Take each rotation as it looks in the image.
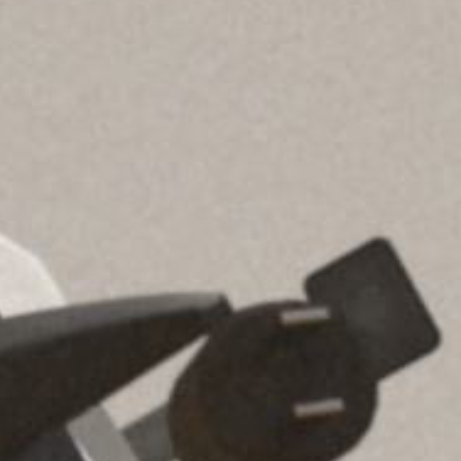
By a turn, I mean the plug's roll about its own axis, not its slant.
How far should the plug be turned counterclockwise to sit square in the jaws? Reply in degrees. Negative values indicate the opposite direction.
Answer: 24
